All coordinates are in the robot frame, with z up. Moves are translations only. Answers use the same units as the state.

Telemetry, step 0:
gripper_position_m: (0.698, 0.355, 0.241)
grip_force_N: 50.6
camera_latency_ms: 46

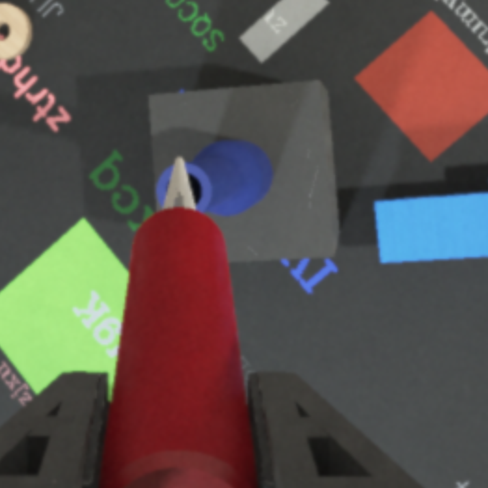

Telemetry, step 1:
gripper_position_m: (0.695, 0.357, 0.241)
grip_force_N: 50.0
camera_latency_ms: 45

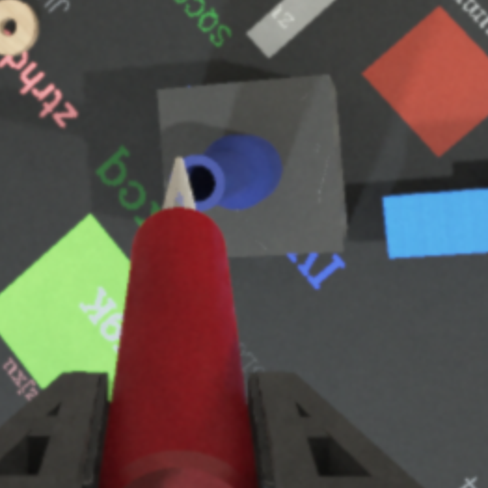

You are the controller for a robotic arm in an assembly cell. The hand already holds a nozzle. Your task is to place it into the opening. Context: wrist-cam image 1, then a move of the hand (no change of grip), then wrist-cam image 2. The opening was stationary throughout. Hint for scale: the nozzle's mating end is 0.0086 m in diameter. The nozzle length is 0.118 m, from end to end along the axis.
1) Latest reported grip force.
50.0 N
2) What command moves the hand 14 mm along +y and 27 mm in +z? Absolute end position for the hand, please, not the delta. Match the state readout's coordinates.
(0.695, 0.371, 0.268)
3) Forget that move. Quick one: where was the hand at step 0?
(0.698, 0.355, 0.241)
